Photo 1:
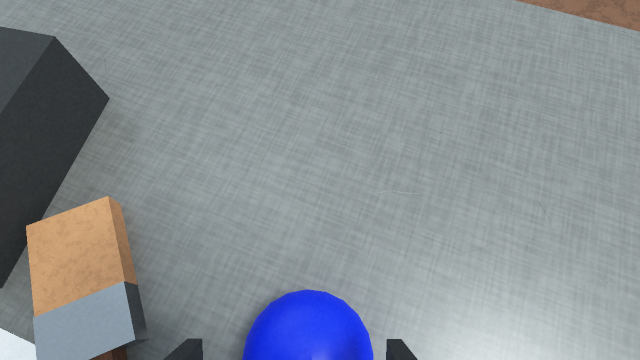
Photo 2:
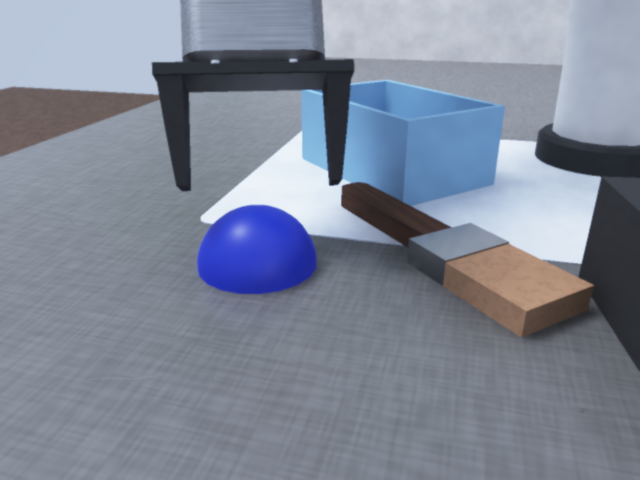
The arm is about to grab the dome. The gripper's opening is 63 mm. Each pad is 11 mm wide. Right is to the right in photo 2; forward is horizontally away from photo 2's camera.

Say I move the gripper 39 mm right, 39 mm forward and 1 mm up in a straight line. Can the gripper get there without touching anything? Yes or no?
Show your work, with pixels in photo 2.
Path of the gripper's tip: (260, 186) to (344, 159)
Height above the table: 40 mm to 41 mm
Nothing is in the way.
Answer: Yes
